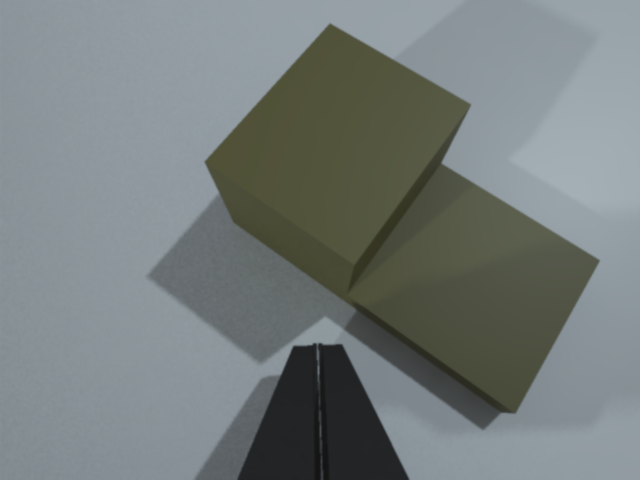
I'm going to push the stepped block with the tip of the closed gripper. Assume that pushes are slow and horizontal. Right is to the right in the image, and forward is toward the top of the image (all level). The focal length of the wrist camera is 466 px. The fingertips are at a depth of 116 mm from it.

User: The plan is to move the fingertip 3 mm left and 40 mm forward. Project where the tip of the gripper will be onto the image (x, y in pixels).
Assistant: (307, 212)

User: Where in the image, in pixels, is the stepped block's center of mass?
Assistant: (369, 197)

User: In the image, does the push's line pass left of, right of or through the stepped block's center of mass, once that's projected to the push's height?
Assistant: Left of it

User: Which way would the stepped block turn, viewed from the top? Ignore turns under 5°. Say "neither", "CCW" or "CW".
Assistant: CW

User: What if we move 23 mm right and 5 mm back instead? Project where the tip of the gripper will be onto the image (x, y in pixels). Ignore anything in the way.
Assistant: (409, 380)
